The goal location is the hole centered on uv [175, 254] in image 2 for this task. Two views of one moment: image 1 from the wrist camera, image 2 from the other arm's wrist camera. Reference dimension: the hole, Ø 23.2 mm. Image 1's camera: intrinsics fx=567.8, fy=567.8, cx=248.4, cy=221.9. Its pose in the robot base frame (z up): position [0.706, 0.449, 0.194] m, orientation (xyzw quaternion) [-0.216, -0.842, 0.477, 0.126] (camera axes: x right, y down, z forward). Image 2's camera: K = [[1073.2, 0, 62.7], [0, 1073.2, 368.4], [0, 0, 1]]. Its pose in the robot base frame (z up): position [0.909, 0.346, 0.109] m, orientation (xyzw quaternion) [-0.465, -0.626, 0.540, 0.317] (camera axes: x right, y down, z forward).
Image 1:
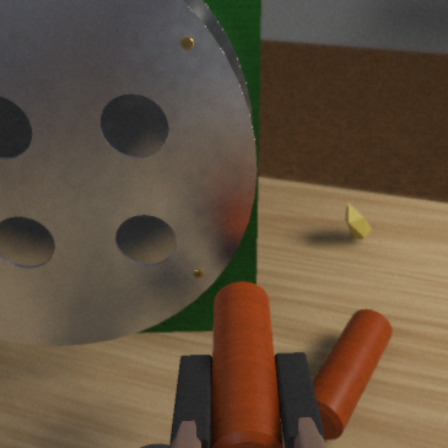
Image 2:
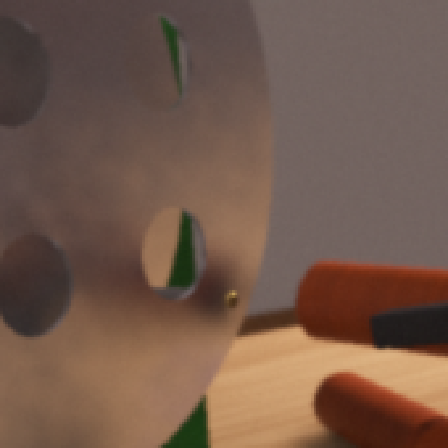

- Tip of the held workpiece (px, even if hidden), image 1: [241, 299]
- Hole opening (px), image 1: [146, 241]
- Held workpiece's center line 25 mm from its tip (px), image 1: [243, 348]
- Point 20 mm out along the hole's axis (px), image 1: [139, 272]
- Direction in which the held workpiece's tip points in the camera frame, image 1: [-0.03, -0.55, 0.83]
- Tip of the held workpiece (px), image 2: [314, 299]
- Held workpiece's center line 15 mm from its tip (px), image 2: [364, 304]
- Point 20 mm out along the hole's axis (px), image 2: [238, 255]
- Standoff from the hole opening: 15 mm
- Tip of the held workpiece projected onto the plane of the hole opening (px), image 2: [269, 297]
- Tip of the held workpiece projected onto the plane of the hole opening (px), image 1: [240, 276]
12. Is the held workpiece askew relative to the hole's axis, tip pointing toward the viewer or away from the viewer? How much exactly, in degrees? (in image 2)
0°
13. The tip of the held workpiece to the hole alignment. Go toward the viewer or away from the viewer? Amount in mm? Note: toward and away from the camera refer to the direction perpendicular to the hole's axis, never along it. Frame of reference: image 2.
39 mm toward
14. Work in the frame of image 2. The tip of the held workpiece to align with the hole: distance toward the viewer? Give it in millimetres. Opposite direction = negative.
39
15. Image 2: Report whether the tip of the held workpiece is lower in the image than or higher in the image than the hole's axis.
Lower
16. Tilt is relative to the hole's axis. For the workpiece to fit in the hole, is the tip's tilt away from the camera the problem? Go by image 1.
No
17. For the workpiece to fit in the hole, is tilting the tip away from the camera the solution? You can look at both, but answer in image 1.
Yes
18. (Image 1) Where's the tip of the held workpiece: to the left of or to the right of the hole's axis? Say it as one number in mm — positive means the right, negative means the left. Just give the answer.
38
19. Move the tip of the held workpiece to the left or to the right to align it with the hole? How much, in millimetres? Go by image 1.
38 mm left
